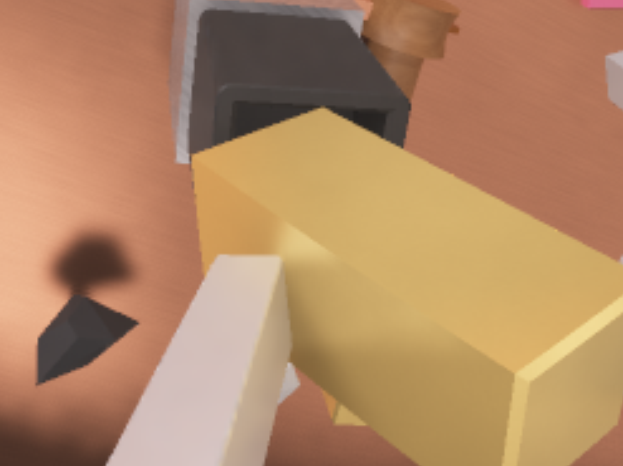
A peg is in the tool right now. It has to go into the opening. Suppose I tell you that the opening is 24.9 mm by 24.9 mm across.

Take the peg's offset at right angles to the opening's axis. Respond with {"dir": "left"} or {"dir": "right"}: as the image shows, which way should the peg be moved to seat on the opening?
{"dir": "right"}
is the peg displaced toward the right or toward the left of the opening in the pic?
toward the left
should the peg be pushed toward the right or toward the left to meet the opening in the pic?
toward the right
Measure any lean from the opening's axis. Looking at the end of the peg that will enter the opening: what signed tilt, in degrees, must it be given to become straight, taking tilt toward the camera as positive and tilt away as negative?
-11°
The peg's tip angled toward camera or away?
toward
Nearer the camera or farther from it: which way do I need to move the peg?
Farther from it.
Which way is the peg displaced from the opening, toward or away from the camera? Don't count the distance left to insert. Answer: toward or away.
toward
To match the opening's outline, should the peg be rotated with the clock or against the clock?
with
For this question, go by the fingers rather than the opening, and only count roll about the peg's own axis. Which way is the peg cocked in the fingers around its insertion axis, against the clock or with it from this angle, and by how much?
With the clock, 4°
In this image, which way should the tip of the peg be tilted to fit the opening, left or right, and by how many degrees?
Right, 26 degrees
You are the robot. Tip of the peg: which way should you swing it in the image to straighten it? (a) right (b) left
a
